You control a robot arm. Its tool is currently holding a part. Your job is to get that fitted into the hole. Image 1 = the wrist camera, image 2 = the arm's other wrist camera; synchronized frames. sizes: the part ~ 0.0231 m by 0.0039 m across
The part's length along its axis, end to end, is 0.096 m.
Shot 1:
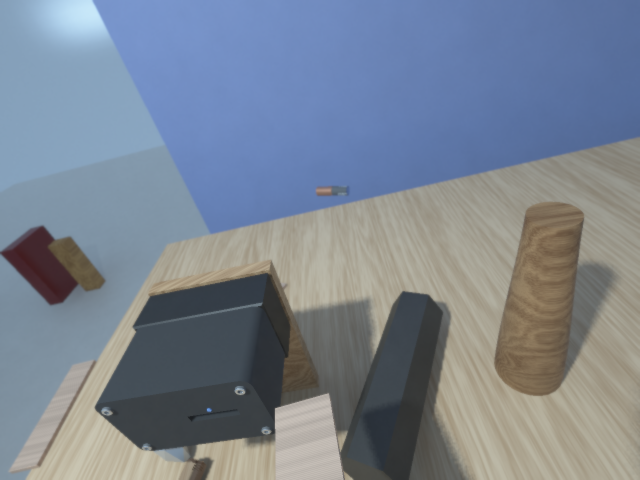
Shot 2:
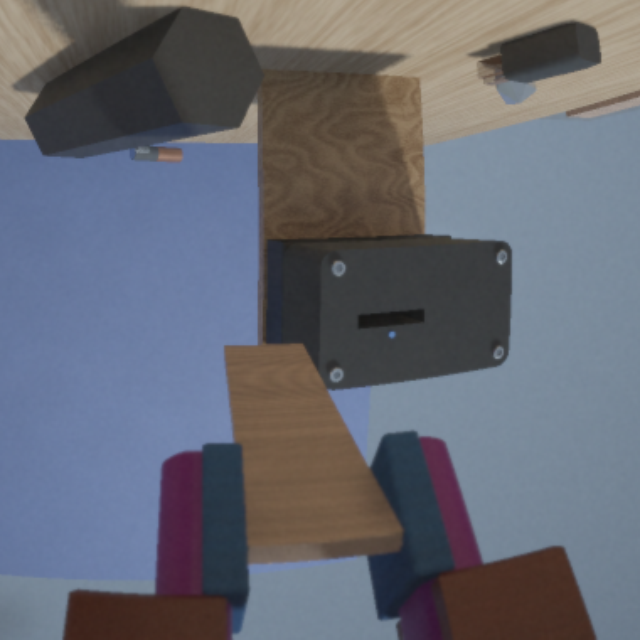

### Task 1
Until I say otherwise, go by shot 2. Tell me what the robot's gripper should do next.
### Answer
Tilt the part's tail end 8 degrees right and 5 degrees up in the image, pivoting on its tip. Shift the part 43.5 mm right and 6.0 mm up in the image. Then guide it straight in.
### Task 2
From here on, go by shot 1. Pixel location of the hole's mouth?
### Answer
(213, 415)
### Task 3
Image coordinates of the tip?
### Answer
(303, 403)
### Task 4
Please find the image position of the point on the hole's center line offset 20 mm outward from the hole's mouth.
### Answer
(201, 464)
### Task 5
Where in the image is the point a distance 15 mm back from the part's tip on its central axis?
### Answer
(306, 438)
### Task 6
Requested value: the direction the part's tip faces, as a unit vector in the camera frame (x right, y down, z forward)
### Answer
[-0.12, -0.45, 0.88]
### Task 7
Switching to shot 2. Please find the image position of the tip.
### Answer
(263, 350)
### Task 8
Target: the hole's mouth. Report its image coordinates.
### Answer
(392, 318)
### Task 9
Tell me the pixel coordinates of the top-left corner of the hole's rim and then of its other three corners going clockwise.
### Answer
(358, 314), (424, 308), (424, 322), (357, 329)
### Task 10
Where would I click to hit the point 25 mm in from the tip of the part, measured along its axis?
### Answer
(273, 381)
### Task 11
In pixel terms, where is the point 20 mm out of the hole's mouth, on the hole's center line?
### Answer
(421, 329)
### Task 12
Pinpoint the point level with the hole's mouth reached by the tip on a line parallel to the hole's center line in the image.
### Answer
(260, 347)
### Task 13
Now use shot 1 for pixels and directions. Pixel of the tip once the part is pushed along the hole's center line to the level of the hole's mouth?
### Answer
(303, 394)
